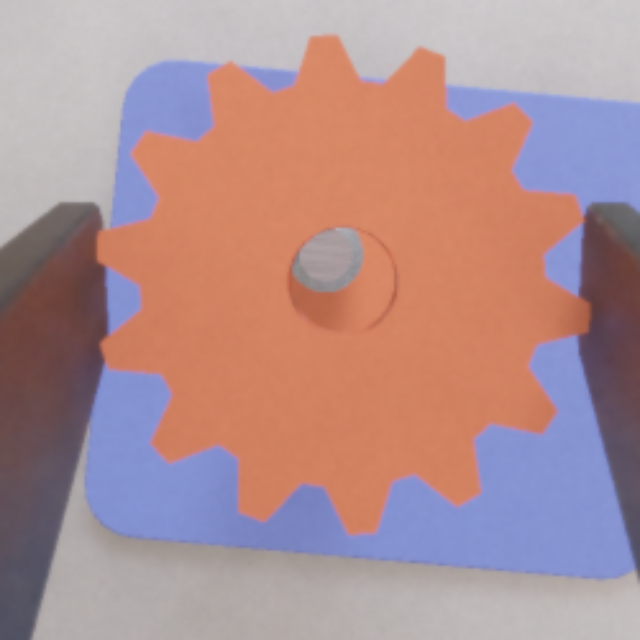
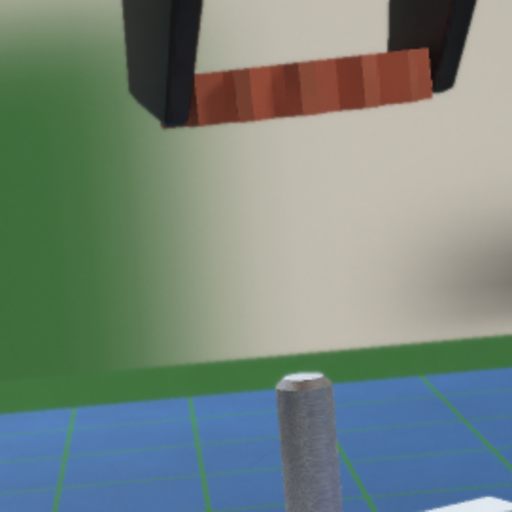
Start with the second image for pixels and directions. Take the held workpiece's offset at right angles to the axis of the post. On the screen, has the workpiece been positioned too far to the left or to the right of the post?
It has been positioned too far to the right.
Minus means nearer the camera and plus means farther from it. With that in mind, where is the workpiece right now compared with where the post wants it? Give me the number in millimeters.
-1.0 mm
